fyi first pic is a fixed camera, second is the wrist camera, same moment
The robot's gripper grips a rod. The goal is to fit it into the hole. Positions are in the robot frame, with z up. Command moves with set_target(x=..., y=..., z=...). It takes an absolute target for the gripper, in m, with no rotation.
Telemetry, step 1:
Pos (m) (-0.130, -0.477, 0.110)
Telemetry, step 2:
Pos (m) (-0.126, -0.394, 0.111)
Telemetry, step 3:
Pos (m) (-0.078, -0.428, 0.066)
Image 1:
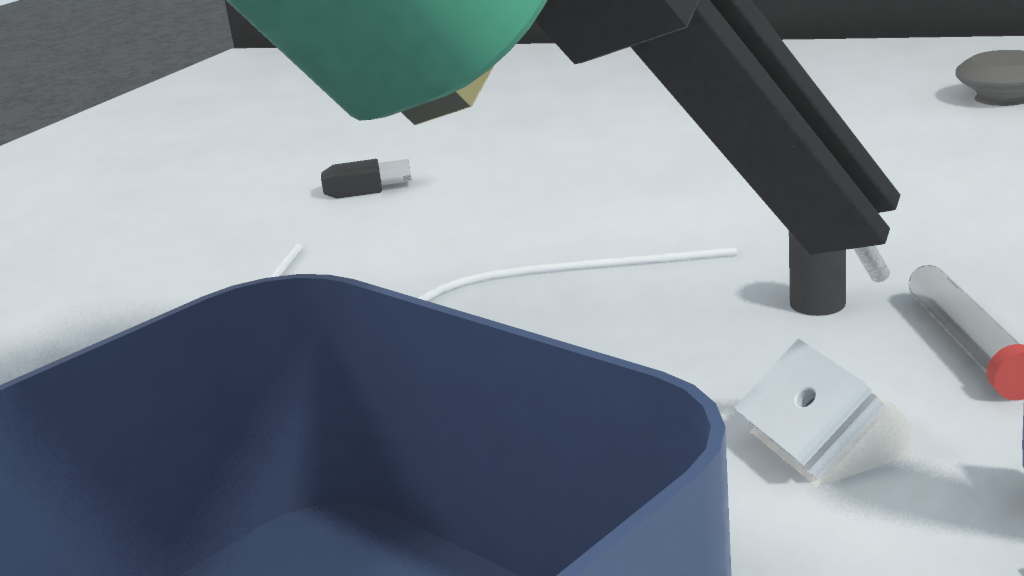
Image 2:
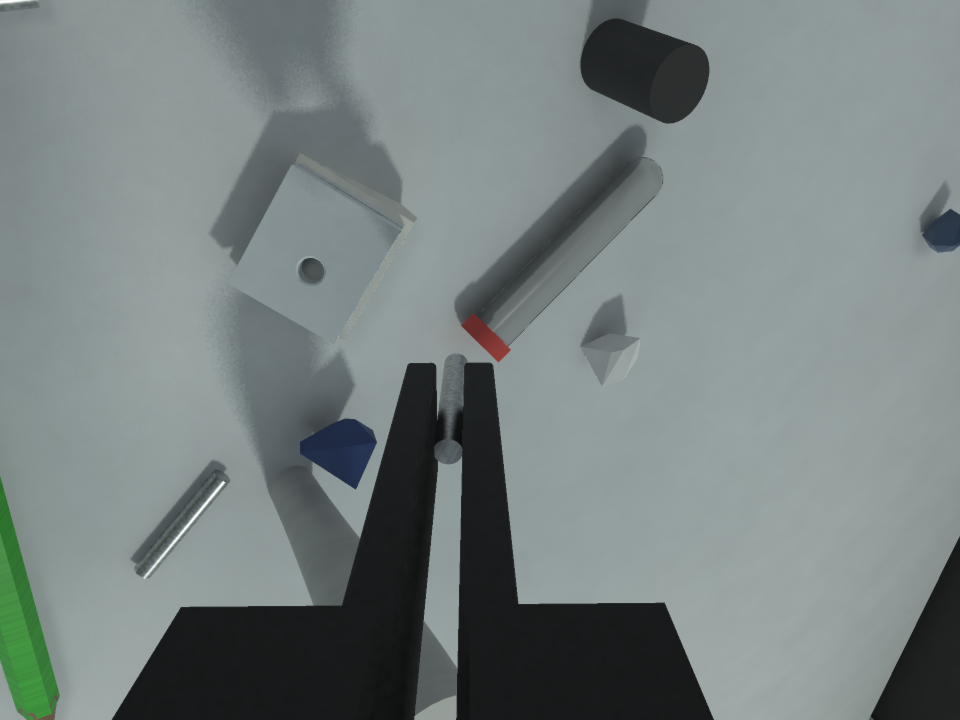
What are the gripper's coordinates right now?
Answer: (-0.078, -0.428, 0.066)
